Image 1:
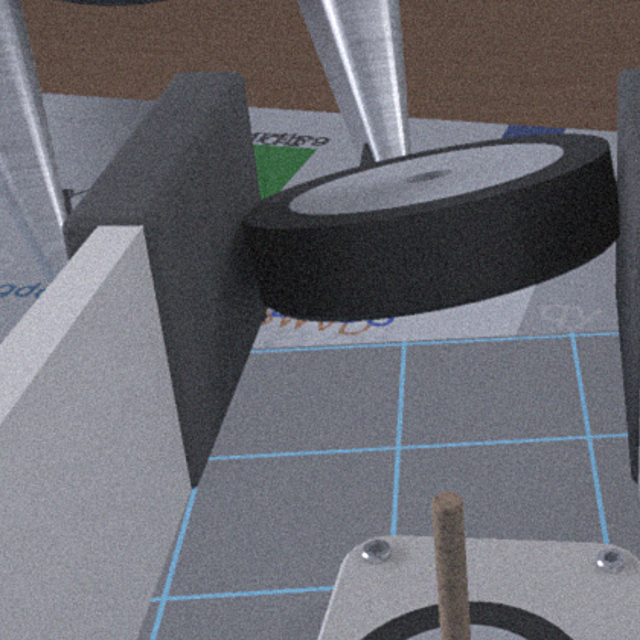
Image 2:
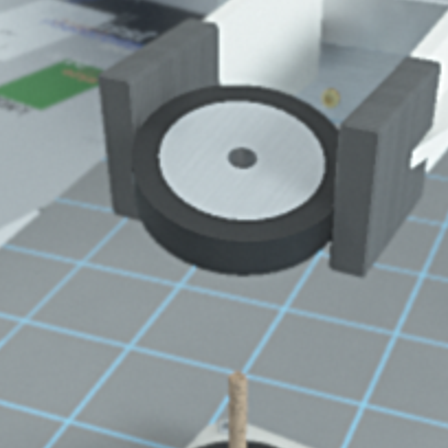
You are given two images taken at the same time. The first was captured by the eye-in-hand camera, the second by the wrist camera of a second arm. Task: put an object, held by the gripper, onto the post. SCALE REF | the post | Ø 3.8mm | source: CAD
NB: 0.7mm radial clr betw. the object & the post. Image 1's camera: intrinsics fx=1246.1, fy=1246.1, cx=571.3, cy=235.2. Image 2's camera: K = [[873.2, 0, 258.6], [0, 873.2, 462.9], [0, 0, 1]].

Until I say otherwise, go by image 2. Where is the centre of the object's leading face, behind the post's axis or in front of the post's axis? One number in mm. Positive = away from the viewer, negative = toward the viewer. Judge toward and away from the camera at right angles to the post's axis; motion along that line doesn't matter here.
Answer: 6
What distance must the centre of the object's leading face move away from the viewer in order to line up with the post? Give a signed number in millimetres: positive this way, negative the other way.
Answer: -6
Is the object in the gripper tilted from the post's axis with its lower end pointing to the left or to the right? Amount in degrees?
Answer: 3 deg left
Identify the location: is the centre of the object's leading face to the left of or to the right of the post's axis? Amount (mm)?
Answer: 1 mm right
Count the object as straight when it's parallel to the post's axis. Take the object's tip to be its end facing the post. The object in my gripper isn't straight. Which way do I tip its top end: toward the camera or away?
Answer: Away from the camera.
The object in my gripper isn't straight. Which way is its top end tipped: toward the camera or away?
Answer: Toward the camera.
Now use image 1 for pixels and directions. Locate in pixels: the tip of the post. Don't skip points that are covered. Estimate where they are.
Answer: (447, 499)
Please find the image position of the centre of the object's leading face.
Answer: (445, 262)
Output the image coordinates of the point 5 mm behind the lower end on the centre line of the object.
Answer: (435, 215)
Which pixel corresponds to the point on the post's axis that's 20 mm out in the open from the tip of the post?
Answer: (438, 358)
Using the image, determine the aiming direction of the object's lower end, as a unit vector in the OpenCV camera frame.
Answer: [0.18, 0.96, 0.22]
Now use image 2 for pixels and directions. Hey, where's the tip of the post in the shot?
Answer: (237, 376)
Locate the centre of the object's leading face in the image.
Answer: (240, 198)
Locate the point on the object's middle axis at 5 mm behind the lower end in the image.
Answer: (241, 176)
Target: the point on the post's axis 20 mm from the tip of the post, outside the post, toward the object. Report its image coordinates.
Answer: (237, 290)
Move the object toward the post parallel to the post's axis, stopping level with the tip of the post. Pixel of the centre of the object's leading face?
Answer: (240, 358)
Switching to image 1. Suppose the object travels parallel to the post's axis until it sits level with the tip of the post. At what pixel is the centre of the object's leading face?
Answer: (461, 531)
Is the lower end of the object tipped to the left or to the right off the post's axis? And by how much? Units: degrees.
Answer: 8 deg right
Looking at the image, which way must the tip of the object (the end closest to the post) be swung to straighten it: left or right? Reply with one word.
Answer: left
